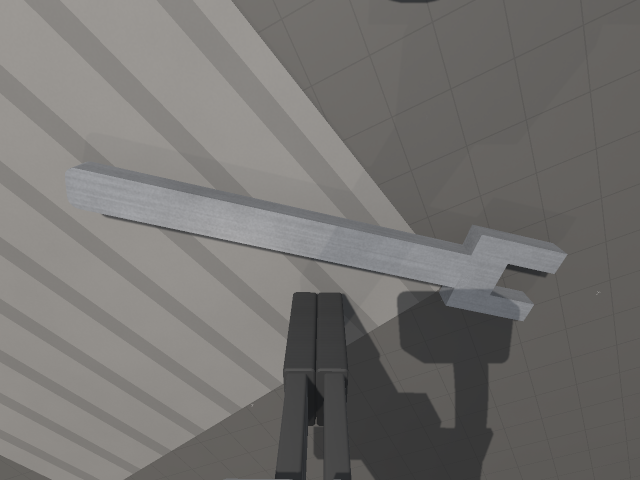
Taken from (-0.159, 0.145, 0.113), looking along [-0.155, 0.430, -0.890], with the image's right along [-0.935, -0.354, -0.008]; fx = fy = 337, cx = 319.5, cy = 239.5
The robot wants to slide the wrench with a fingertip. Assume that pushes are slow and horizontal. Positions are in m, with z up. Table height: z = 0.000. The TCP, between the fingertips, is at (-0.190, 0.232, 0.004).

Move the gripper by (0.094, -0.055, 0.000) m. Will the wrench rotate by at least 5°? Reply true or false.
true

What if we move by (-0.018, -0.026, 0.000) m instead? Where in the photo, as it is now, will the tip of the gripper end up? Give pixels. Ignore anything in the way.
(383, 281)

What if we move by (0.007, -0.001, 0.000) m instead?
(303, 310)
